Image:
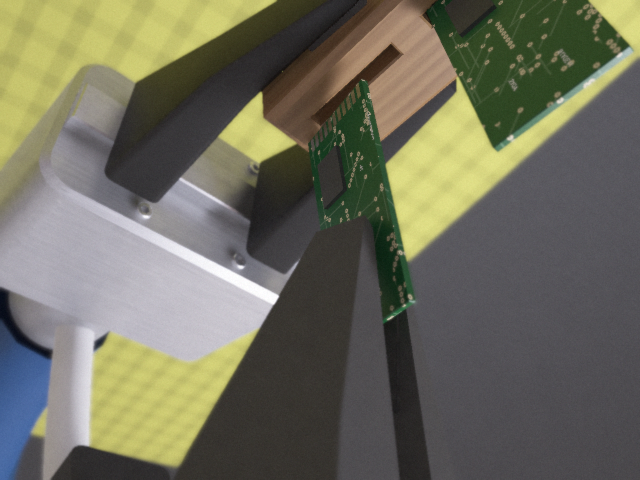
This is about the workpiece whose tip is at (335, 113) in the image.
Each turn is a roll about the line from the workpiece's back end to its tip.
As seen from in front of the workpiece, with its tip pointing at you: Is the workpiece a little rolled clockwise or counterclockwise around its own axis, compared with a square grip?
Clockwise
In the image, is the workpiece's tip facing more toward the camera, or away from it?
Away
